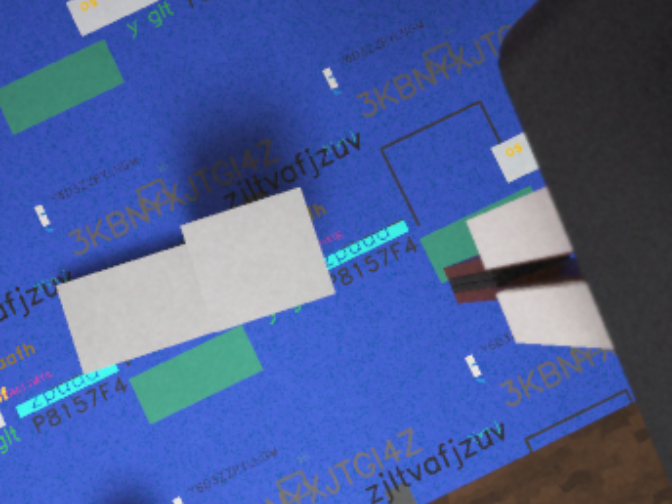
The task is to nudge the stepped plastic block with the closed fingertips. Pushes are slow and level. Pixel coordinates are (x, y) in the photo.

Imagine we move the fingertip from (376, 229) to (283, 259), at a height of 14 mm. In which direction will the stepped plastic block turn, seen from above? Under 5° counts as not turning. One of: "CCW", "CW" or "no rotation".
no rotation
